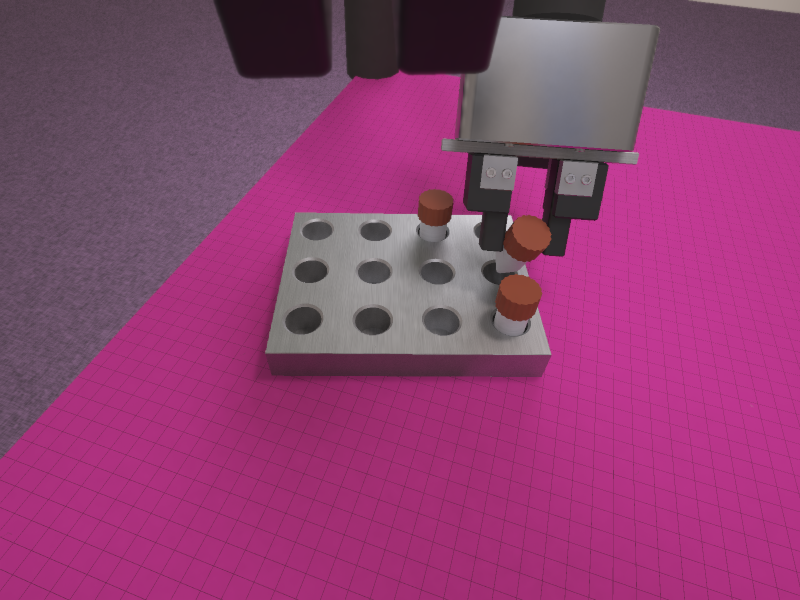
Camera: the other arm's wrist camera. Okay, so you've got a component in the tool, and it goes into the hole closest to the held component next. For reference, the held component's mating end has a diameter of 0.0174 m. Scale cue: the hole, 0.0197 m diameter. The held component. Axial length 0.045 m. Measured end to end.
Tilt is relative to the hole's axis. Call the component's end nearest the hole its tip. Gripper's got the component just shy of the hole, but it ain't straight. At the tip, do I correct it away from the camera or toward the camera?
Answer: Toward
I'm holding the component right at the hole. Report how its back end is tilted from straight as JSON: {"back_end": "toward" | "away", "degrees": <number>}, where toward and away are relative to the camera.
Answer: {"back_end": "toward", "degrees": 16}
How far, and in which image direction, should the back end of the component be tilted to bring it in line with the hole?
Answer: 14° to the left
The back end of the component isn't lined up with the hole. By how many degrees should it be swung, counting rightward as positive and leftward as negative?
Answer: -14°
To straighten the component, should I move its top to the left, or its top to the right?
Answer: Top to the left
